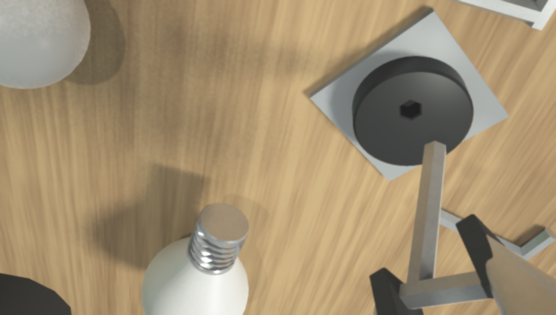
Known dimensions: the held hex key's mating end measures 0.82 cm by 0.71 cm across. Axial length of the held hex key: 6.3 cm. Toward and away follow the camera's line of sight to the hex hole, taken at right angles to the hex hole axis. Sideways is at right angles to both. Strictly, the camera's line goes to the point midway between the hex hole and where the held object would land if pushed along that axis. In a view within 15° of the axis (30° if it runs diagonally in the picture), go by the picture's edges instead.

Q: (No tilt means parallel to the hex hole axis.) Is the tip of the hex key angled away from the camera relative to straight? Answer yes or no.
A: no
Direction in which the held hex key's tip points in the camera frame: [0.28, -0.72, 0.63]
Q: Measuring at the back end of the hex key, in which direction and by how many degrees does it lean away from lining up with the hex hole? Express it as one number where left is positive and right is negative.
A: +15°
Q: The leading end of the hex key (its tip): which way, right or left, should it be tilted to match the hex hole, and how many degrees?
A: Left, 15°
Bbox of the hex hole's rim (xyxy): [400, 101, 420, 119]
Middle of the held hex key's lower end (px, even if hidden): [435, 148]
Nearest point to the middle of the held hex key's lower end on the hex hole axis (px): [420, 154]
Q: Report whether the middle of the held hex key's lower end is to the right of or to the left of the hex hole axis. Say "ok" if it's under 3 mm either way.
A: Right
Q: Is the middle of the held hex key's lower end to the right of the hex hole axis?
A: Yes
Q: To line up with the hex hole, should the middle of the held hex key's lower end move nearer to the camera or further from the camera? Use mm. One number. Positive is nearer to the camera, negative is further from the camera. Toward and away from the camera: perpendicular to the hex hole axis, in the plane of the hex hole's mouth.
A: -1.5
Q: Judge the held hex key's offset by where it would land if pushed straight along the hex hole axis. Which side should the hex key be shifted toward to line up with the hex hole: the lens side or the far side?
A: the far side
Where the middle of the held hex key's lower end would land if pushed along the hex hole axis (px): [423, 103]
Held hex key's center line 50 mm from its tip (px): [422, 268]
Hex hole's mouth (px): [410, 110]
